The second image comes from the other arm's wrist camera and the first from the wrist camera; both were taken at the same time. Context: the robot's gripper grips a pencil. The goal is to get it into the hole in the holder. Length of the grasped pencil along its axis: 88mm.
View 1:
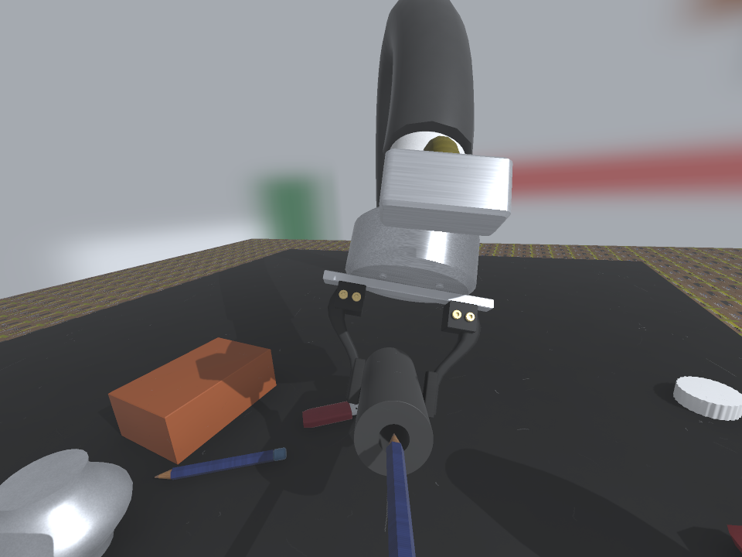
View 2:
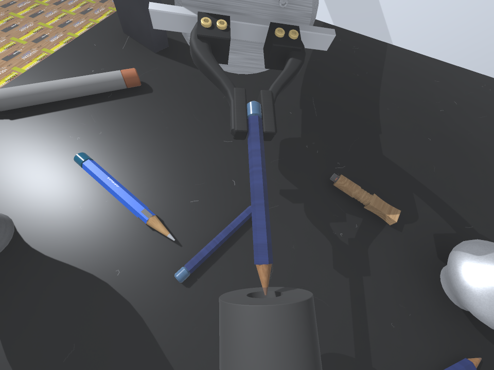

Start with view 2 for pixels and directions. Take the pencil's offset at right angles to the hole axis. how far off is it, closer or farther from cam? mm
closer, 2.4 mm
